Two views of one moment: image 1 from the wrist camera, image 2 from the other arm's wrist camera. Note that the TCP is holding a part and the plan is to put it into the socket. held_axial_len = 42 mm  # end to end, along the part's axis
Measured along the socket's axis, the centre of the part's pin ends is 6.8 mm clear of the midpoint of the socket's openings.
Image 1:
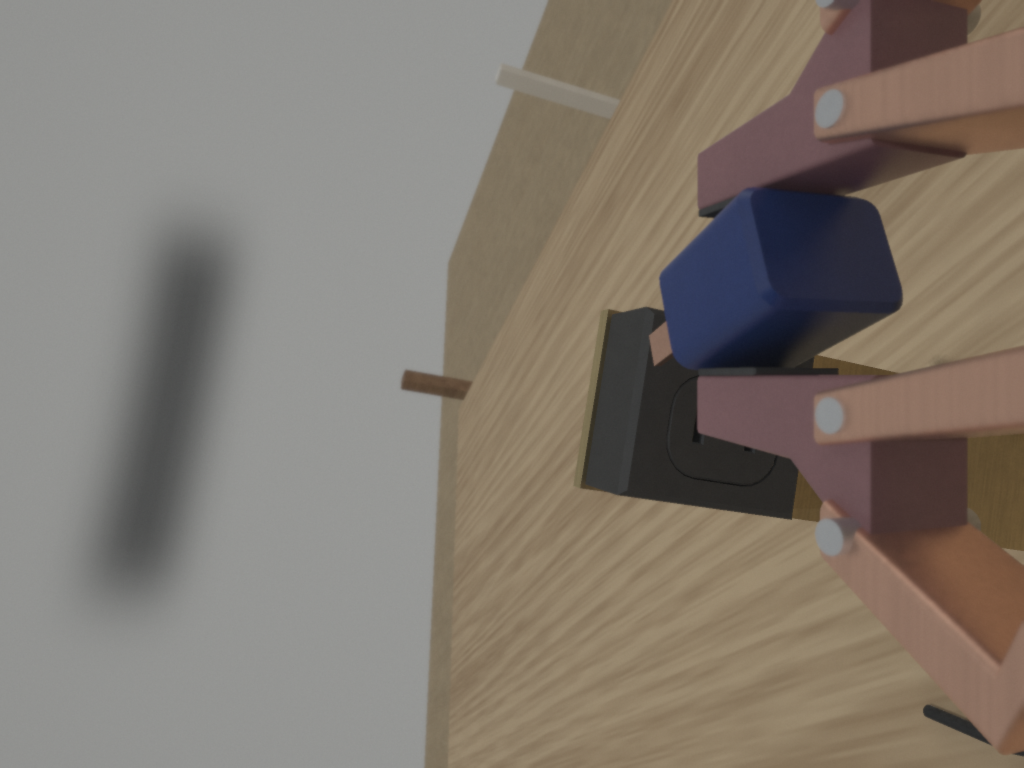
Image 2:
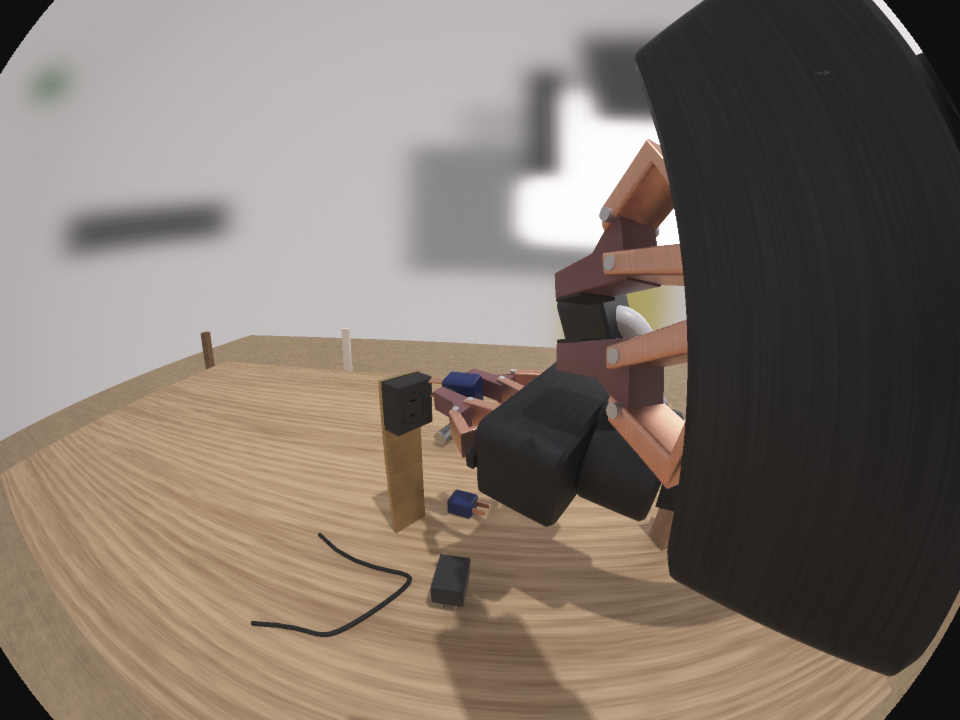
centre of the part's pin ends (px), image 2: [430, 387]
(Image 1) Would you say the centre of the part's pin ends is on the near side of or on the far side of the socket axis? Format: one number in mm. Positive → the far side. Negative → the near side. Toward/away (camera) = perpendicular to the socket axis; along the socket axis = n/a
-14.4
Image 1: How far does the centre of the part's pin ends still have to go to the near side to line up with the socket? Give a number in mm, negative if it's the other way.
-14.4
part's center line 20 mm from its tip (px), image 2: [453, 389]
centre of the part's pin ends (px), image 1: [683, 351]
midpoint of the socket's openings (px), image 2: [413, 408]
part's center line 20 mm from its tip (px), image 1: [740, 309]
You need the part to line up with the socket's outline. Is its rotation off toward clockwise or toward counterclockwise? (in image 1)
It's off toward counterclockwise.
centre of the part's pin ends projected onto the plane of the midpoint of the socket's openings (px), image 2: [425, 385]
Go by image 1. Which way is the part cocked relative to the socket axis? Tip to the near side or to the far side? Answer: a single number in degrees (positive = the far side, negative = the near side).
0
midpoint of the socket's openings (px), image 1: [726, 431]
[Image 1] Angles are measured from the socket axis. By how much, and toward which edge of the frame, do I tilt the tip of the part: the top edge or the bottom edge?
19° toward the top edge
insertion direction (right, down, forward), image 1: [-0.28, 0.01, 0.96]
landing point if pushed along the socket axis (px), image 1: [665, 353]
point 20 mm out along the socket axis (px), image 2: [430, 415]
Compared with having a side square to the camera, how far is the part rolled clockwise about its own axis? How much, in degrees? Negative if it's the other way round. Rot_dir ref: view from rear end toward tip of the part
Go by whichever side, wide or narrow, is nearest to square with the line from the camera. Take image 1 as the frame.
32
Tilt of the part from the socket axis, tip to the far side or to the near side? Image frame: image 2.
near side
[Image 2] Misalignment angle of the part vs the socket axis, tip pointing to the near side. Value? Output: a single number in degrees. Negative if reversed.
15
